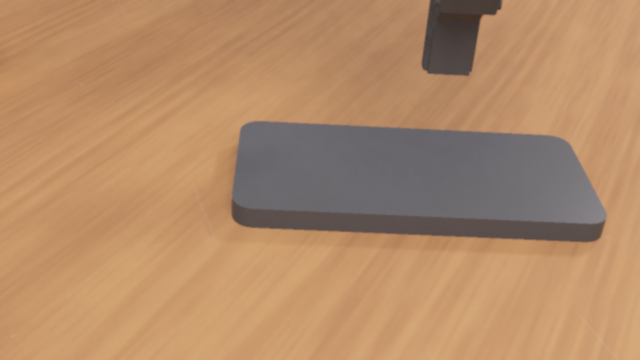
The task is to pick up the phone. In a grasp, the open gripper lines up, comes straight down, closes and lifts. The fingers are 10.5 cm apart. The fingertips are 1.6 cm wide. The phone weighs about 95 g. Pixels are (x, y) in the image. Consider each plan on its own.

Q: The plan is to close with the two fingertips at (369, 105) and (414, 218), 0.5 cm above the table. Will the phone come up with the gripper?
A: No.

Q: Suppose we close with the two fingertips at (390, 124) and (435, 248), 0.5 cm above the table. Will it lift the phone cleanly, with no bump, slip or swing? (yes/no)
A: yes

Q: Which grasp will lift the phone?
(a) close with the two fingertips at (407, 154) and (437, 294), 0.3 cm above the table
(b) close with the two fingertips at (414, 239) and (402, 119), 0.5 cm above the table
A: (b)

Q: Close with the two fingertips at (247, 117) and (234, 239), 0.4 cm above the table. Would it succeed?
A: Yes.

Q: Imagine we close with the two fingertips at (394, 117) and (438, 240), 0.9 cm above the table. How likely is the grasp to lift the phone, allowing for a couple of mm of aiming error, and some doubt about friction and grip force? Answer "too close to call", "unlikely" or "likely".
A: too close to call

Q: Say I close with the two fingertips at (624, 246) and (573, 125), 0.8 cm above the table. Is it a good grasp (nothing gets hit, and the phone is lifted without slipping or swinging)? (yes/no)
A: no

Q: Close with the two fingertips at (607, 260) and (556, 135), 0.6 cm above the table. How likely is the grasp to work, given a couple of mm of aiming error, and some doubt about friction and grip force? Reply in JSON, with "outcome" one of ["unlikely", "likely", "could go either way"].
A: {"outcome": "likely"}

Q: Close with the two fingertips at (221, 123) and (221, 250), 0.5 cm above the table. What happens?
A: A finger catches its edge, and pushes it aside.

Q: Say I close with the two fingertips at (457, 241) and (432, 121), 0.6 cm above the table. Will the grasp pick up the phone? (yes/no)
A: yes

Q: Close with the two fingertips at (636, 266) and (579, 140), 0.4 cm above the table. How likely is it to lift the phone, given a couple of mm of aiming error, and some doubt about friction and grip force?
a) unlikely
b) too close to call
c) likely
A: a
